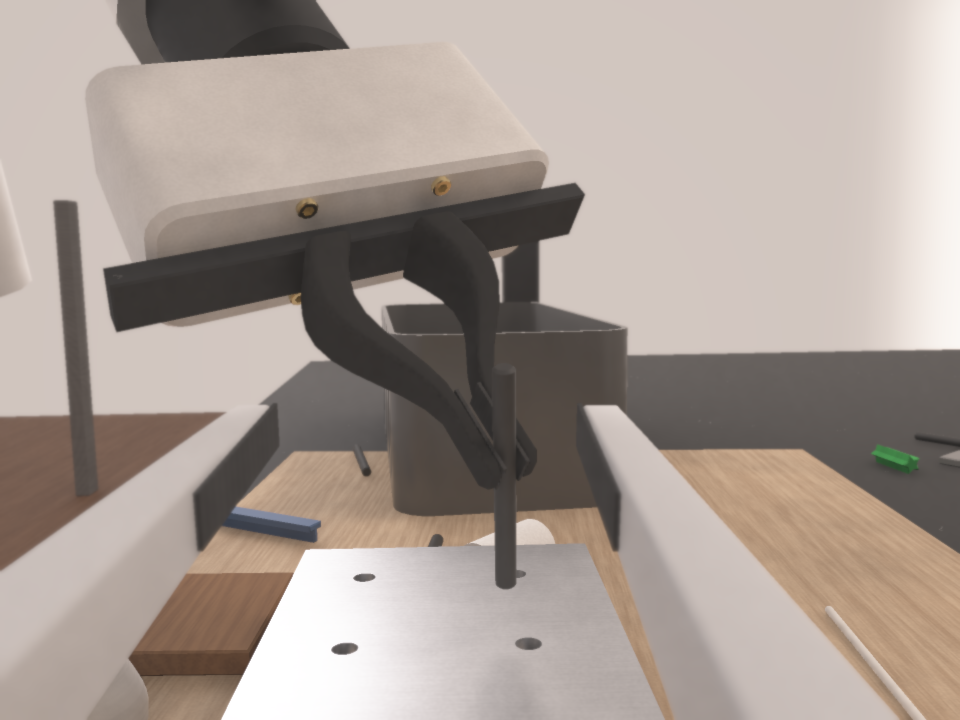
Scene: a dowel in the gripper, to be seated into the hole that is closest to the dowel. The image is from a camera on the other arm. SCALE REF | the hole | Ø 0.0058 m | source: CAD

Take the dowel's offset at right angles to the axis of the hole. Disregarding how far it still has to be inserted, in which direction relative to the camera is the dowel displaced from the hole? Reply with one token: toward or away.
away
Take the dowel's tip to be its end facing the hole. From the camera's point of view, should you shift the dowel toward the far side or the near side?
The near side
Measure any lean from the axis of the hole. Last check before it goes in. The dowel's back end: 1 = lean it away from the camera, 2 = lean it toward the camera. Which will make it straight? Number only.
1
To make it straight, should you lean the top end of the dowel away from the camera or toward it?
away
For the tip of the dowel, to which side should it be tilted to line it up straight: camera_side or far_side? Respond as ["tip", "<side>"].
["tip", "camera_side"]
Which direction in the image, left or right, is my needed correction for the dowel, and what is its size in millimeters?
Right, 4.8 mm
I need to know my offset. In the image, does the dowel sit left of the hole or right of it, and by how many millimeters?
Left of it, 4.8 mm
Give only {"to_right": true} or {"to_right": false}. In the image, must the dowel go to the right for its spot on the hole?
{"to_right": true}
